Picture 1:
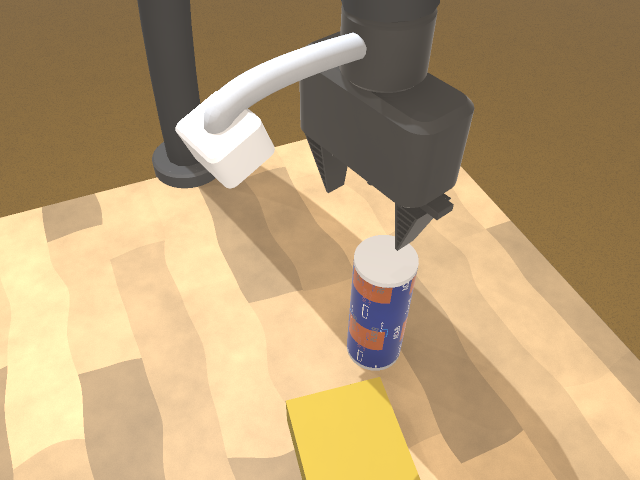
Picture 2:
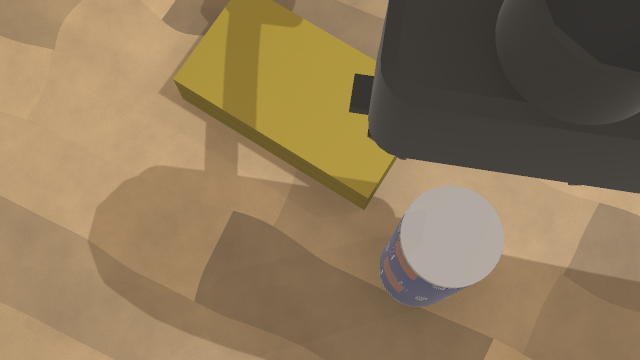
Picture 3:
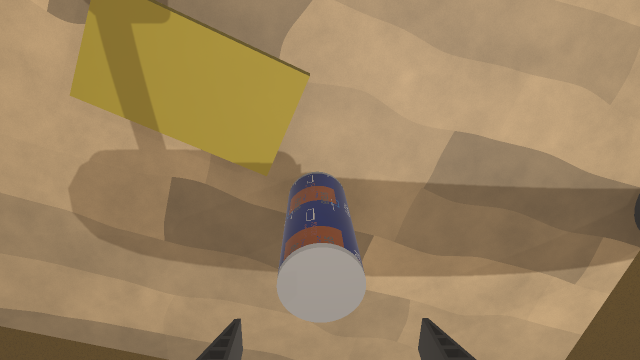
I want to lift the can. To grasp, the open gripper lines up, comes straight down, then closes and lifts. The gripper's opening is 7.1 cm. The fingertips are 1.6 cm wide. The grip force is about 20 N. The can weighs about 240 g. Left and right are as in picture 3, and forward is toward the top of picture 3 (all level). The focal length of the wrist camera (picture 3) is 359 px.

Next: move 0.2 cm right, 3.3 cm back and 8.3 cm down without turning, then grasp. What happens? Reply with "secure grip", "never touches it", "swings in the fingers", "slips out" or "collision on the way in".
secure grip
